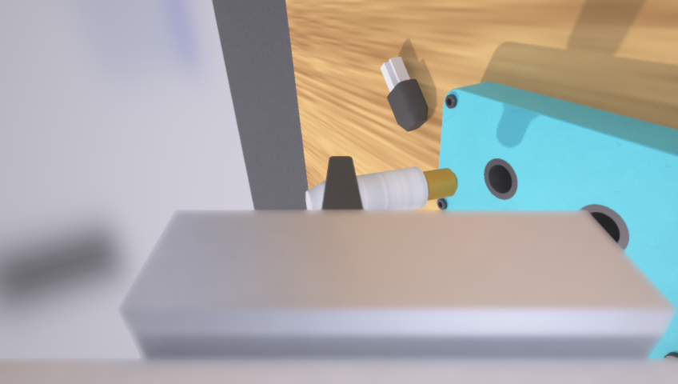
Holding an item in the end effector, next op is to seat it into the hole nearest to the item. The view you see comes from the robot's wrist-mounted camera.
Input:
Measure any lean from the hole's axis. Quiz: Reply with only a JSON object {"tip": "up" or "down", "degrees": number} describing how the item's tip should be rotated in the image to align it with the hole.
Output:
{"tip": "up", "degrees": 8}

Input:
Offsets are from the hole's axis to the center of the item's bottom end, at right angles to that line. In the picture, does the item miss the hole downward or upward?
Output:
It misses upward in the picture.

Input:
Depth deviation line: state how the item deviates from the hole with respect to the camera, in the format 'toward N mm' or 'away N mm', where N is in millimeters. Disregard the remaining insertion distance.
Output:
away 5 mm

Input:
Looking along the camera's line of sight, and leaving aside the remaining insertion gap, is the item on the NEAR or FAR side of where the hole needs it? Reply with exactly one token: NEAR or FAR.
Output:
FAR

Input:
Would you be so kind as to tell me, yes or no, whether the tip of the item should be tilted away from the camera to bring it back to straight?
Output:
Yes

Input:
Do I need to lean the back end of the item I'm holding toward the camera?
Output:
Yes.

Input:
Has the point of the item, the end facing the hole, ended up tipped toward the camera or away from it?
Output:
Toward the camera
